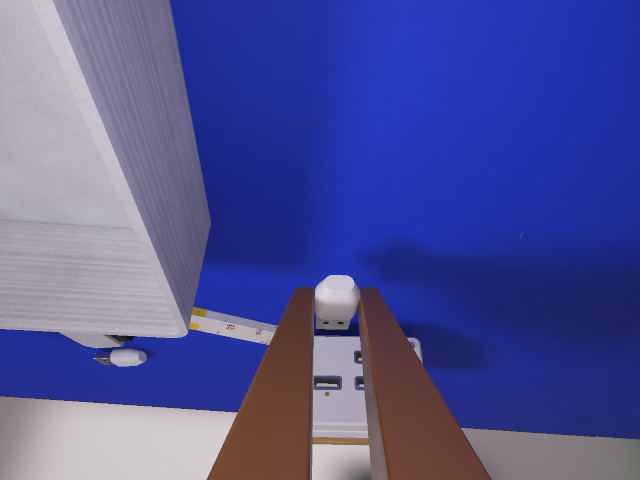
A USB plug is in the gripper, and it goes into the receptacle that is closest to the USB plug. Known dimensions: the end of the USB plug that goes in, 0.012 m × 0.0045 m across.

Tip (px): (331, 324)
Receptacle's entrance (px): (327, 382)
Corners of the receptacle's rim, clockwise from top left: (314, 377), (339, 377), (340, 388), (313, 387)
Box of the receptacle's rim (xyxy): [313, 377, 340, 388]
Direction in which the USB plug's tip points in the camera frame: [-0.06, 0.60, 0.80]
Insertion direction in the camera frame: [0.00, 0.57, 0.82]
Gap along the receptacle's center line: 55.9 mm
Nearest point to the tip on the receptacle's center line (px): (329, 338)
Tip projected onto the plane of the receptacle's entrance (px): (329, 371)
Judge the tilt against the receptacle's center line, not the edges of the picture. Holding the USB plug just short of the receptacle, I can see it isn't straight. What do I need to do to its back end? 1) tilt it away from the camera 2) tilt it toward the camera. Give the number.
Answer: 2
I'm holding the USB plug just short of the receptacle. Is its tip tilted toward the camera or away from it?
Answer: Toward the camera.
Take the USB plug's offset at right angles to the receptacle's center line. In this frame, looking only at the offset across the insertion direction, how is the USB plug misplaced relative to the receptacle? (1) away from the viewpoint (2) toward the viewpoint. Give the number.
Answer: 1
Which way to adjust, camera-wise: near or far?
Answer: Near.
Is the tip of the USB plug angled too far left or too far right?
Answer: Too far left
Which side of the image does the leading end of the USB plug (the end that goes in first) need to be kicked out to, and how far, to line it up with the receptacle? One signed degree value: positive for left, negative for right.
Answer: -3.2°
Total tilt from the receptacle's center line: 3.7°
